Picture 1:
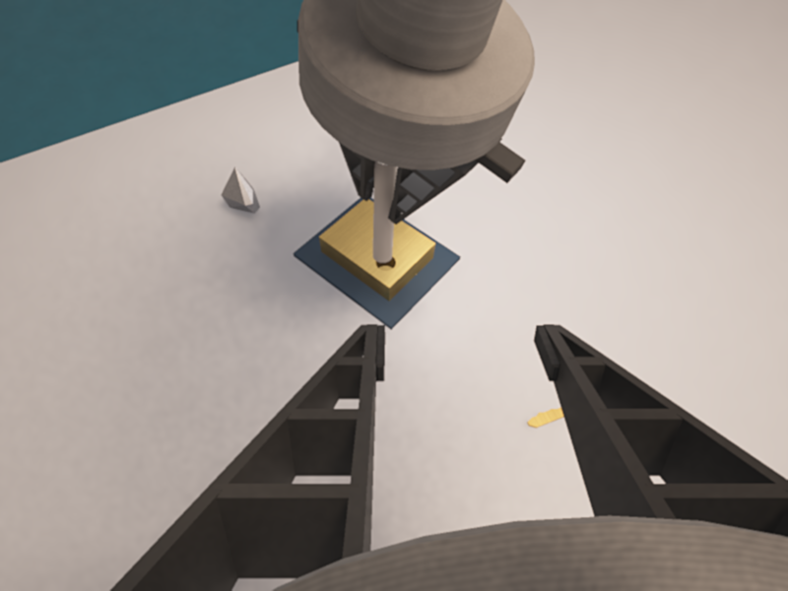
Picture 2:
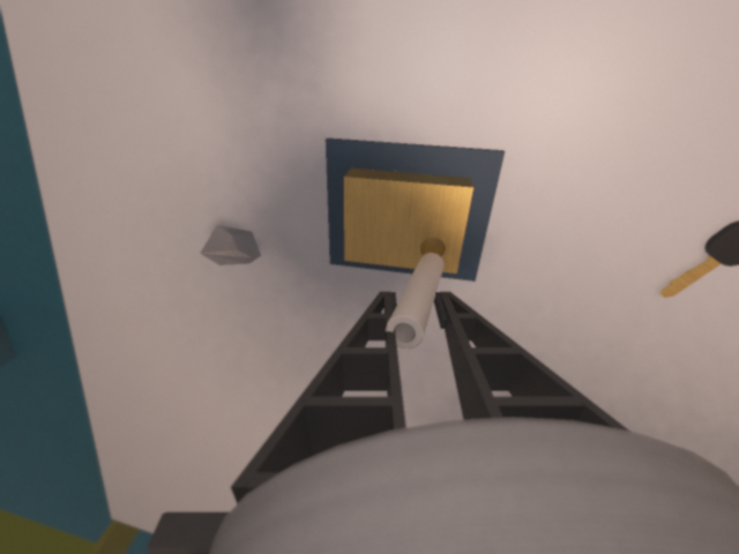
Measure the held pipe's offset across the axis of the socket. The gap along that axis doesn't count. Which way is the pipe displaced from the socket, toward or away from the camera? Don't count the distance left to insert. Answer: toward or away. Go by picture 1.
toward

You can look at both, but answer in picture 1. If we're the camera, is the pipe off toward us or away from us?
toward us

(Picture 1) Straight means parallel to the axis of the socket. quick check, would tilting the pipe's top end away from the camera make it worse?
yes

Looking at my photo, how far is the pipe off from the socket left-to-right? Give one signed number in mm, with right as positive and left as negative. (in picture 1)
-2 mm

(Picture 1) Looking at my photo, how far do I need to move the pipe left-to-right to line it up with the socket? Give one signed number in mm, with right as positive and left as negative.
+2 mm
